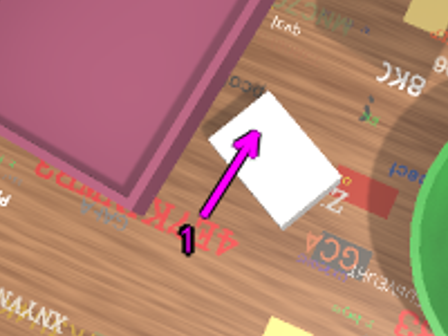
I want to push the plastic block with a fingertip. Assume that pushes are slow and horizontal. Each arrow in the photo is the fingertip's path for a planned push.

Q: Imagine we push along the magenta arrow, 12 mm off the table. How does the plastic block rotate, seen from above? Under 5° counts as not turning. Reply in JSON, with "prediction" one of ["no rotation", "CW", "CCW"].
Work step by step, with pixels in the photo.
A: The push goes from [204, 214] to [254, 134].
In the photo, it goes mostly up.
The center of mass is at [275, 162].
The push's line passes left of the center of mass.
Pushing up, left of the center of mass, turns it clockwise.
Answer: {"prediction": "CW"}
